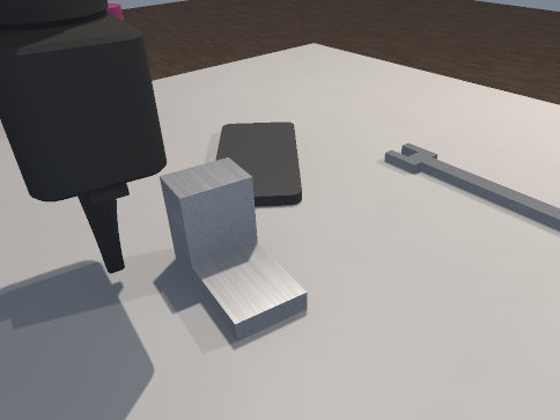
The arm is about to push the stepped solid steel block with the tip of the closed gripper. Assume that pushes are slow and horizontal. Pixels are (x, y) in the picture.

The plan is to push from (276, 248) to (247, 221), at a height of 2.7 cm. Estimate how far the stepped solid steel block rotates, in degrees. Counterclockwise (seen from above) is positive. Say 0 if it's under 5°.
24
